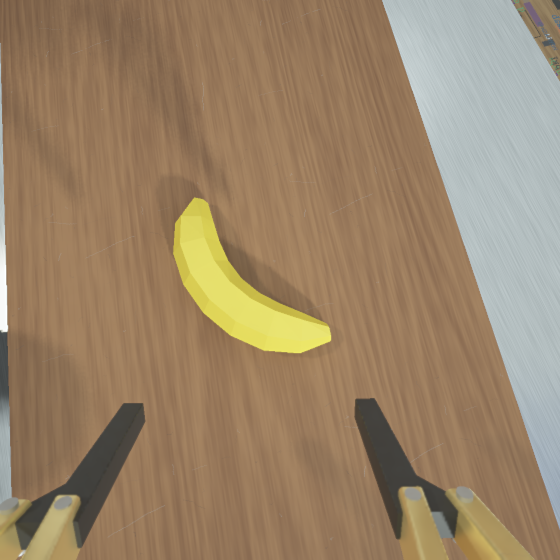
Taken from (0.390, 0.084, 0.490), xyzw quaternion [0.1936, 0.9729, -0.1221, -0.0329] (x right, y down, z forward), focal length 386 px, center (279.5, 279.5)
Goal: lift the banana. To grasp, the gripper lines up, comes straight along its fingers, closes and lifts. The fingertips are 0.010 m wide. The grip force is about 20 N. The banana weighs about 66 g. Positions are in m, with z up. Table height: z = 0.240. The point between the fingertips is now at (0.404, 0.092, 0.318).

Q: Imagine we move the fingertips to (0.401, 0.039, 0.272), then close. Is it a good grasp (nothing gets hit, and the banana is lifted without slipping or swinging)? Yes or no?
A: No

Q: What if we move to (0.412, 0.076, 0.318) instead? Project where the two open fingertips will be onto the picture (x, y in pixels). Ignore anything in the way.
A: (115, 382) and (321, 378)

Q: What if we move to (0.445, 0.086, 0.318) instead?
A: (43, 438) and (259, 433)

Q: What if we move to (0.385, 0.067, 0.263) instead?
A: (193, 348) and (346, 346)
